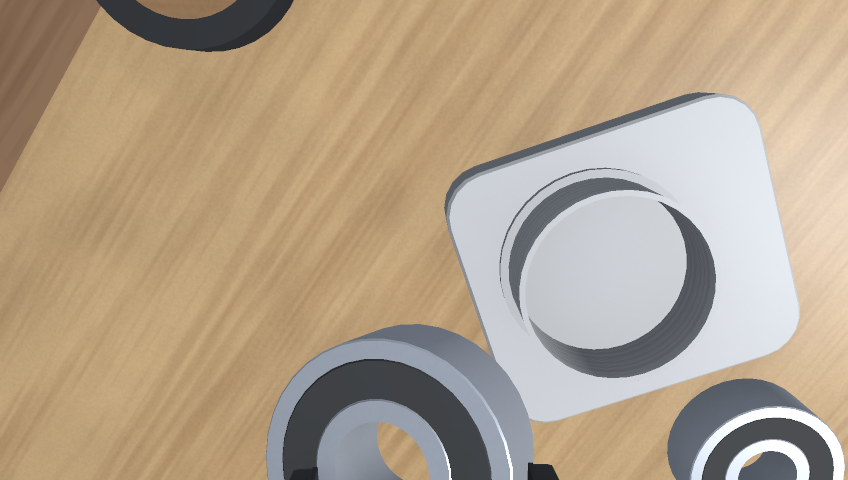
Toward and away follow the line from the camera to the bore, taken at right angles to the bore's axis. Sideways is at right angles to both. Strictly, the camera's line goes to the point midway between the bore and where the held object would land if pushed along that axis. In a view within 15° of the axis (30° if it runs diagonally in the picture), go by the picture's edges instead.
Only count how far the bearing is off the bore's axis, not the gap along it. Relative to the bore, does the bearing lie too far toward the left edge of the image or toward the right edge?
It lies too far toward the left edge.
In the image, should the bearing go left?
No
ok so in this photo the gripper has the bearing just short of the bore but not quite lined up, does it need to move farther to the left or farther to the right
farther to the right
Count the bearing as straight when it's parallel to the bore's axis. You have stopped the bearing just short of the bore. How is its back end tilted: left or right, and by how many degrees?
Left, 13.8°
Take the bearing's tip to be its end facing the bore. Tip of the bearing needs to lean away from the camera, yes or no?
No
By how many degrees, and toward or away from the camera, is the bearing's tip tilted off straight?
19.4 degrees, away from the camera.
